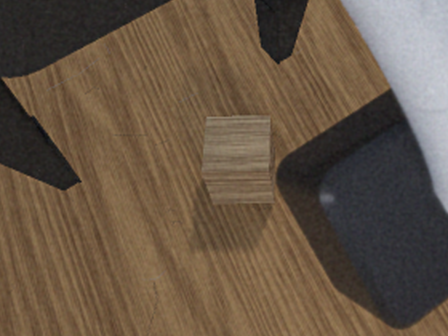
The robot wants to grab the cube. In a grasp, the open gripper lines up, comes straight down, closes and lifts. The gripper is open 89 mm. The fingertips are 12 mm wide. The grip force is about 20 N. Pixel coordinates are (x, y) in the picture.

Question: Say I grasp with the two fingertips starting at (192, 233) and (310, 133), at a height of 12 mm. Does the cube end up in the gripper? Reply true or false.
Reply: false
